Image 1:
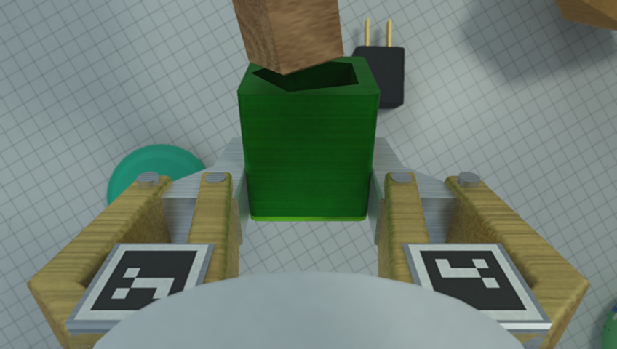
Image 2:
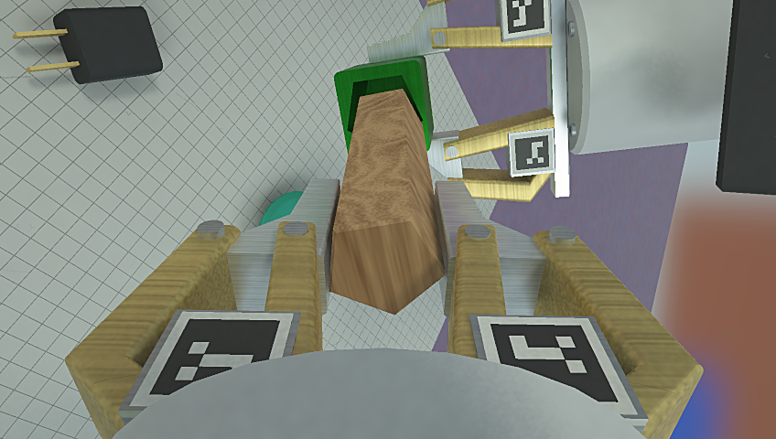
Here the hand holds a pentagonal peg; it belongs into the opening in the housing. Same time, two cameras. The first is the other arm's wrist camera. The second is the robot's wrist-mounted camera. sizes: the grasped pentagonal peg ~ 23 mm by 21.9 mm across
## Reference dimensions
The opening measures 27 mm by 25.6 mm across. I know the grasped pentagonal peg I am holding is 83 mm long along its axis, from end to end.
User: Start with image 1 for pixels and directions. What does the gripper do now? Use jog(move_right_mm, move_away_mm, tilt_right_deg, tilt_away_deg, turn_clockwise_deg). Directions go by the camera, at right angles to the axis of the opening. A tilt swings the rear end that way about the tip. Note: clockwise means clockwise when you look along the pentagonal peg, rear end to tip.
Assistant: jog(2.1, 1.8, 10, 5, 2)
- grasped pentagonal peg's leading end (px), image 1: (299, 54)
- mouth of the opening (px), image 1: (308, 72)
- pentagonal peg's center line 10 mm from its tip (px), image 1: (291, 9)
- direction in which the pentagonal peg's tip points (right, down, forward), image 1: [0.17, 0.78, 0.61]
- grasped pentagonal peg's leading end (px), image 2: (387, 120)
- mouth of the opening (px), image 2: (382, 112)
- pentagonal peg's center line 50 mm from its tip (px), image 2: (385, 188)
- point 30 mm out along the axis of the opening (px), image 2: (368, 129)
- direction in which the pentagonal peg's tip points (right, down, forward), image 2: [0.01, -0.51, 0.86]
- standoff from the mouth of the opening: 5 mm
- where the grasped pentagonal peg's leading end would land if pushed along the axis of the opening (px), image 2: (388, 118)
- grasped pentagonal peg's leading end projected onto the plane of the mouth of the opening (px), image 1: (299, 75)
